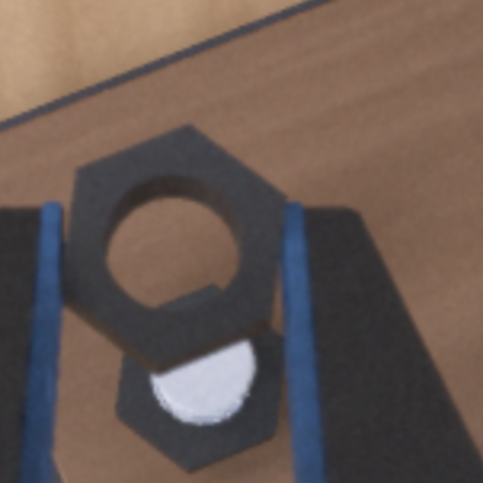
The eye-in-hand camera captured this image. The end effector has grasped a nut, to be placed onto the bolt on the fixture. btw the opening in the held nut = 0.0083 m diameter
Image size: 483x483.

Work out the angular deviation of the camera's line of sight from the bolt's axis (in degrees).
7°

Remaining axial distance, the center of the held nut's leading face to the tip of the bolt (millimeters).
Unclear from nearly end-on: about 20 to 35 mm. A side view would settle it.

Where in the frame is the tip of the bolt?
[203, 363]

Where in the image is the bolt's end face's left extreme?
[152, 363]

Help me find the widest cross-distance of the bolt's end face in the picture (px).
102 px

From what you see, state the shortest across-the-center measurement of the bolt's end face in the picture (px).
101 px

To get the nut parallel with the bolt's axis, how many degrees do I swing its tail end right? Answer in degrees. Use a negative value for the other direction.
0

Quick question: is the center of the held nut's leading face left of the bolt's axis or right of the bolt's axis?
Left

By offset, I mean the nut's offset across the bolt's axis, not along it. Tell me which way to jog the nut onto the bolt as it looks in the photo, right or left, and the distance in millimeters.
Right, 2 millimeters

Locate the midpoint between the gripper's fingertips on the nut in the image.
[172, 233]

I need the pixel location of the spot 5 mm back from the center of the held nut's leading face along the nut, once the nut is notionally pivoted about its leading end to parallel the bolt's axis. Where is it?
[173, 247]

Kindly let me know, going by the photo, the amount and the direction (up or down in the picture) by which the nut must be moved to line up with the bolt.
Down, 3 mm

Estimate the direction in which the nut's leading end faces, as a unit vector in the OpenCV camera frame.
[0.00, 0.25, 0.97]

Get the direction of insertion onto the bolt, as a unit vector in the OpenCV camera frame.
[0.00, 0.25, 0.97]

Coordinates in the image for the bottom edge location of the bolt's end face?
[203, 414]

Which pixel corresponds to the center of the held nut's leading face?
[172, 262]

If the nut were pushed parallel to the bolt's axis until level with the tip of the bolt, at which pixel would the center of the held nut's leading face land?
[172, 321]
